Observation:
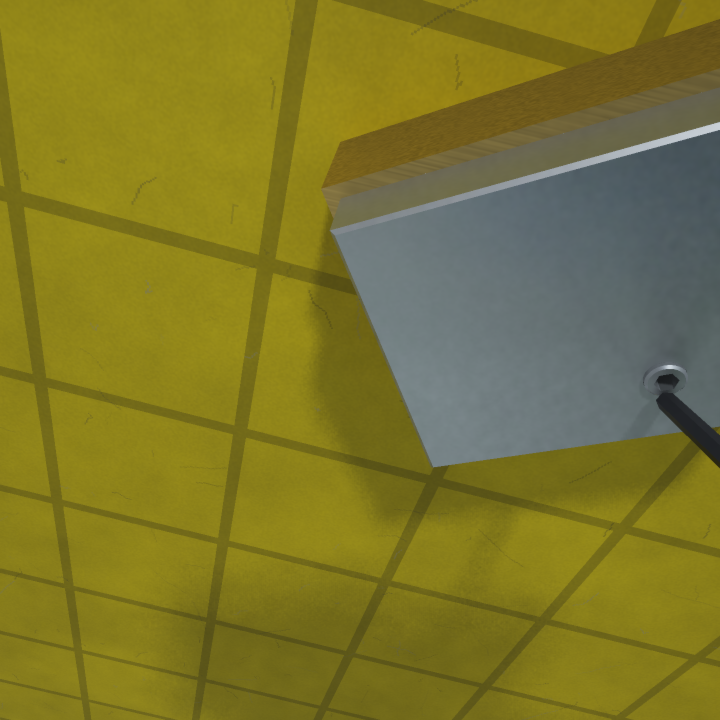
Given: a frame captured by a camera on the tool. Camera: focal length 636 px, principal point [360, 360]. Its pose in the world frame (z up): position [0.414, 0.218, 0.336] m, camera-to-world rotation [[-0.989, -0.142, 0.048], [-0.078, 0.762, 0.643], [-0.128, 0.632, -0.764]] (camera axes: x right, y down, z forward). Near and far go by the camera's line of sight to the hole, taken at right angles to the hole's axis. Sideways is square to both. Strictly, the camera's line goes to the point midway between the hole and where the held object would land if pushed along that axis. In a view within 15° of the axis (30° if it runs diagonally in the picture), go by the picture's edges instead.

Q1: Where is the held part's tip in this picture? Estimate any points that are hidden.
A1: [665, 400]
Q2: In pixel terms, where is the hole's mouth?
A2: [666, 382]
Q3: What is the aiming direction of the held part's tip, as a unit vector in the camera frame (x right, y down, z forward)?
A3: [0.03, -0.34, 0.94]
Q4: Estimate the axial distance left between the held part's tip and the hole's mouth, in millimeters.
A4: 0.6 mm
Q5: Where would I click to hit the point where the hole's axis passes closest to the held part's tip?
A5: [667, 385]
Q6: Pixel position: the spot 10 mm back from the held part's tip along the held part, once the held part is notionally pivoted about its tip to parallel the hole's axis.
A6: [681, 447]
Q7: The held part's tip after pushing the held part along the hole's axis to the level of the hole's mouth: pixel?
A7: [664, 397]
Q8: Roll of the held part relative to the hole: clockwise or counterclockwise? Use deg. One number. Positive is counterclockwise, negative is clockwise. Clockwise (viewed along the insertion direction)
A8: -21
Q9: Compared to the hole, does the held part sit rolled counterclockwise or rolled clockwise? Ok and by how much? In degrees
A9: clockwise, 21°
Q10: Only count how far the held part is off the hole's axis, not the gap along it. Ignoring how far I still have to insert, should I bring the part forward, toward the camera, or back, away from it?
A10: I should bring it forward.
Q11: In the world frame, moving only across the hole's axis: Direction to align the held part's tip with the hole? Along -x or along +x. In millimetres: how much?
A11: +x, 0.8 mm
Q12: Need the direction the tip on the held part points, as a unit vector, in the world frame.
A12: [0.06, 0.35, -0.94]
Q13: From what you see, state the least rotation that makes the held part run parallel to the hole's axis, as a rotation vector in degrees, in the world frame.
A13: [-20, 4, 0]
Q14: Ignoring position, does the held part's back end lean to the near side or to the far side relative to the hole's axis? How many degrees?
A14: near side, 15°
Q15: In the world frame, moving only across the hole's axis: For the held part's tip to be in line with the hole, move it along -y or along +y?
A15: -y
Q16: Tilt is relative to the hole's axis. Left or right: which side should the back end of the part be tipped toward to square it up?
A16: Left
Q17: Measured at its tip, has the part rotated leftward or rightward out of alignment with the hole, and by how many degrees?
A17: Leftward, 14°
